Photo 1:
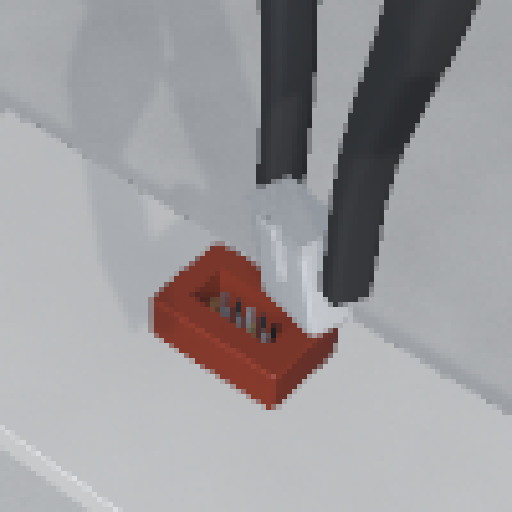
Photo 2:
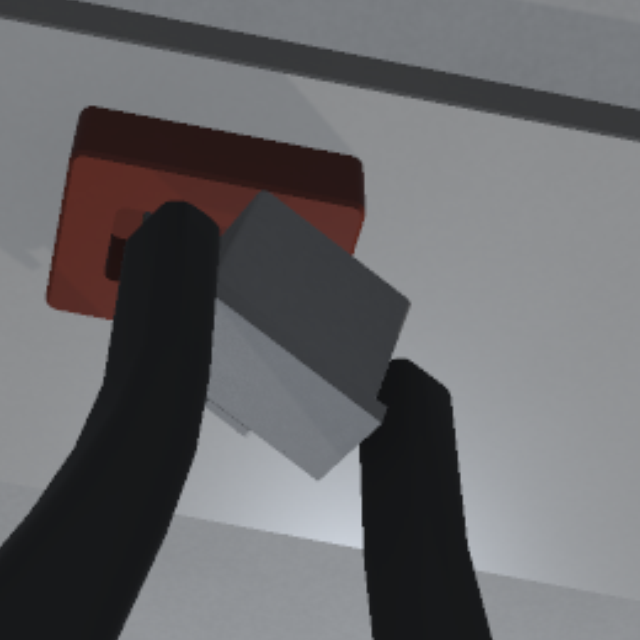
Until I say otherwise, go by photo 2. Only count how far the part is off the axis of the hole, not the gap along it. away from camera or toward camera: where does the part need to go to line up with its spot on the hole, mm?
away from camera, 2 mm
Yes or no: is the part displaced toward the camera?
Yes
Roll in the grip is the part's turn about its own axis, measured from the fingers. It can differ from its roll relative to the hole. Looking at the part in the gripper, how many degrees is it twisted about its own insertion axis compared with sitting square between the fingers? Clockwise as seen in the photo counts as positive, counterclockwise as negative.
-7°
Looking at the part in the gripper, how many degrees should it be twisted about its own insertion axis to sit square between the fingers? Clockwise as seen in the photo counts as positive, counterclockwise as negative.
7°
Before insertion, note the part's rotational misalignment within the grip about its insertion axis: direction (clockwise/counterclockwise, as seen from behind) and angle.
Counterclockwise, 7°
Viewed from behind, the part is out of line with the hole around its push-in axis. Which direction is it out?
Clockwise
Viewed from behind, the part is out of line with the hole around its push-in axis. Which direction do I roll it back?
Counterclockwise
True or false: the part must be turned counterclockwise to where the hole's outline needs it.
True
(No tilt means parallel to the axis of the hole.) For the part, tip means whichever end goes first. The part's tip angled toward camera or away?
away
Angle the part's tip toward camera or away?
toward
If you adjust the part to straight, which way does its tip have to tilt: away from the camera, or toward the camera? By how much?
Toward the camera, 3 degrees
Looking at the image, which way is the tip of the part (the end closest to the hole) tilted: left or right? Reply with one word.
right
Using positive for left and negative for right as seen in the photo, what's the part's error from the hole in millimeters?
-9 mm
